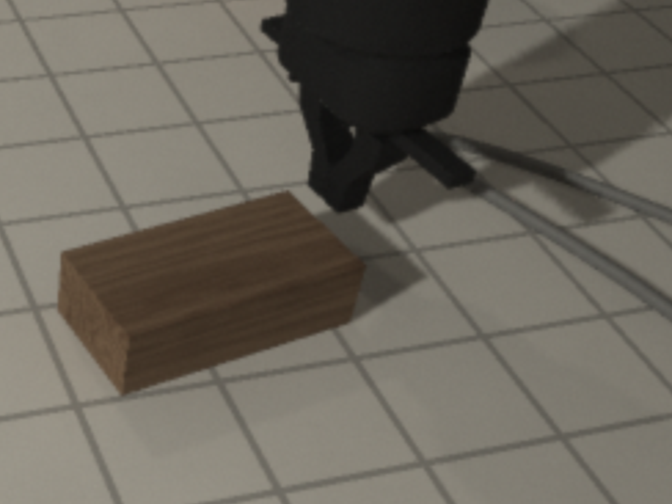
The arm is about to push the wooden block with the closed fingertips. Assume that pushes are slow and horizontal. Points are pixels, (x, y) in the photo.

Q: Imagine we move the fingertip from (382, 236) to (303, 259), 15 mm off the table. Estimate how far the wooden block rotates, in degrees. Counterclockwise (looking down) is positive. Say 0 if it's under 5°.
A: 0
